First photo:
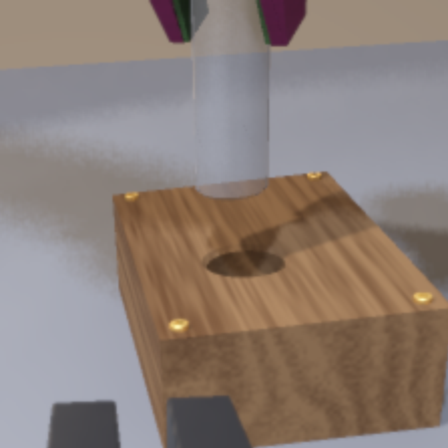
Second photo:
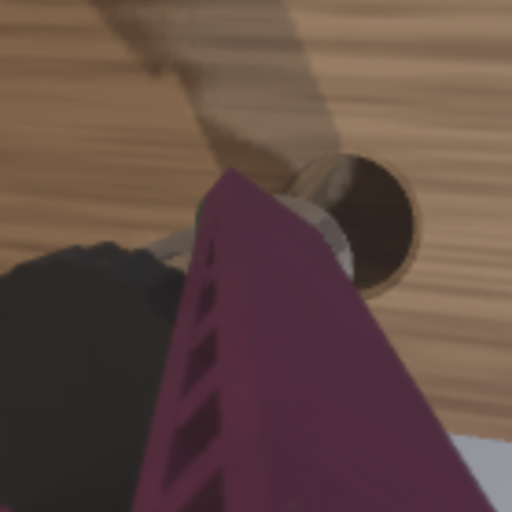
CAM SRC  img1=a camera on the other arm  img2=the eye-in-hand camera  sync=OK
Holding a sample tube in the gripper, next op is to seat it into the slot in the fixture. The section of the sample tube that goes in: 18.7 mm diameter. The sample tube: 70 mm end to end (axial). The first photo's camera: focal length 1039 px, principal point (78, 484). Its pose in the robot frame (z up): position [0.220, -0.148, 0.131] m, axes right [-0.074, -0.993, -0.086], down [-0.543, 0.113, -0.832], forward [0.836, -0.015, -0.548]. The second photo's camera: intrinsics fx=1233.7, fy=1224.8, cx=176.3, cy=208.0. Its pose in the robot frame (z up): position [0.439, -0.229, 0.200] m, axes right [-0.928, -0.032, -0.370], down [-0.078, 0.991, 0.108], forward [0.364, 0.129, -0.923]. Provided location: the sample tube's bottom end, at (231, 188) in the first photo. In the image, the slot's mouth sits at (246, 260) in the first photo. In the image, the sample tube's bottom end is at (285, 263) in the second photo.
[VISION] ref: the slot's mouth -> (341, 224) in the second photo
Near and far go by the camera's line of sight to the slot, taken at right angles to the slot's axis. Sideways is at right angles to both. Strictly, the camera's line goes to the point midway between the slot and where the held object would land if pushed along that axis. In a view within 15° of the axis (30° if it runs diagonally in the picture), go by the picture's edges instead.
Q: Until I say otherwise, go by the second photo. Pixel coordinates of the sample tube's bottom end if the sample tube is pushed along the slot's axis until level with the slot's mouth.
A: (322, 244)
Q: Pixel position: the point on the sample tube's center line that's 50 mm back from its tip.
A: (150, 345)
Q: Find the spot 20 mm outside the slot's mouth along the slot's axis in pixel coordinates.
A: (303, 242)
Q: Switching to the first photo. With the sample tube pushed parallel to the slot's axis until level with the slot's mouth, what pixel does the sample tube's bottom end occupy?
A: (232, 257)
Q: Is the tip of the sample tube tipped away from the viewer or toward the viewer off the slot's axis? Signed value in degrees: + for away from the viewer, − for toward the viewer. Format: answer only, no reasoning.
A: 2
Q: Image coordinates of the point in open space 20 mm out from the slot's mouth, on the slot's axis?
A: (246, 186)
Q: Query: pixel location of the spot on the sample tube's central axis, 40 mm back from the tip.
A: (230, 24)
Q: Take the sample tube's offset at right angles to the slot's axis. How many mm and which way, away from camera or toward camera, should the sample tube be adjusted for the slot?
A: 2.0 mm toward the camera.
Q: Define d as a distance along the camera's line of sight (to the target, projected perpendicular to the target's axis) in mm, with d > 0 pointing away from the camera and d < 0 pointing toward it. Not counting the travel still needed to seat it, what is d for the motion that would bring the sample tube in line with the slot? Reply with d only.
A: -2.0
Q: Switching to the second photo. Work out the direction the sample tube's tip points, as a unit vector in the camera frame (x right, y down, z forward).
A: [0.34, -0.12, 0.93]
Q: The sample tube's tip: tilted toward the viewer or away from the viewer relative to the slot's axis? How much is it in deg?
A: away, 1°
